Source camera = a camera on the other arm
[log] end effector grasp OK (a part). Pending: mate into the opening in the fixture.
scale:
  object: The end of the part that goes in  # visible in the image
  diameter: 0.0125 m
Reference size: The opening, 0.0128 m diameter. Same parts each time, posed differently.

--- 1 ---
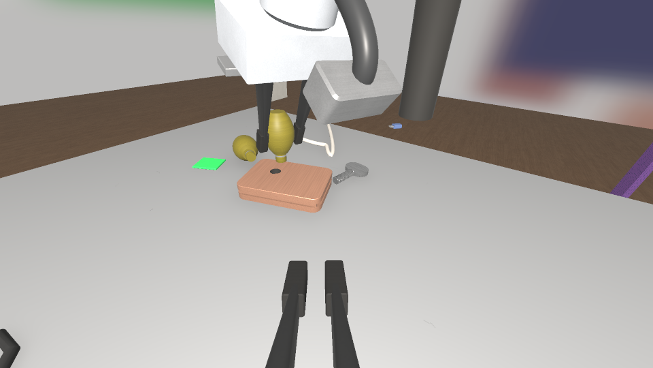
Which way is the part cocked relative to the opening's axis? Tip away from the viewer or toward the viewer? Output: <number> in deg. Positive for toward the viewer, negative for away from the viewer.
+2
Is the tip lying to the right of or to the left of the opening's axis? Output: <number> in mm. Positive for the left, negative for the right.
-7.9
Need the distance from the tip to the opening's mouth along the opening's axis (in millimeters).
14.6

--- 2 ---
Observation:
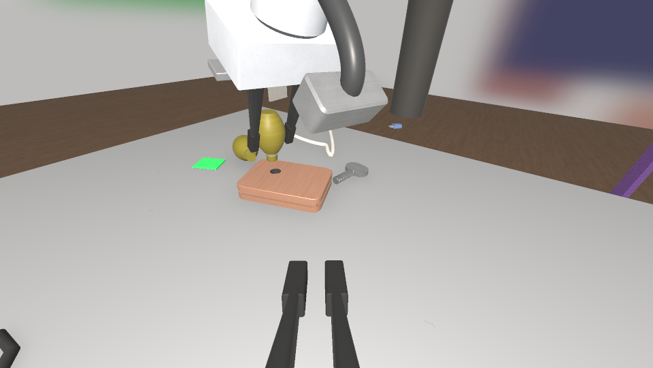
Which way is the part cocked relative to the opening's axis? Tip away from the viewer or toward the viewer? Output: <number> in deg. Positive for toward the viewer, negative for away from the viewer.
0
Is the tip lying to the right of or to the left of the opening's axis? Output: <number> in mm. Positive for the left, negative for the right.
+2.3
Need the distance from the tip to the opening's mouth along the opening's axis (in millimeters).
13.3

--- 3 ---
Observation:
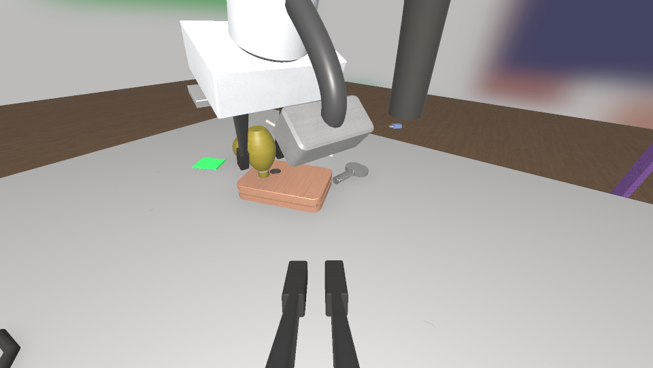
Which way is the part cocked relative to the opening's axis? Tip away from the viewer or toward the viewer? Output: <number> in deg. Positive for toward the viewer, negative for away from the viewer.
-1
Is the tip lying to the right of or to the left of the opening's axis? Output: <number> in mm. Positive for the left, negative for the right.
+13.3
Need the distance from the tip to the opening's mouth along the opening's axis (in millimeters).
0.3
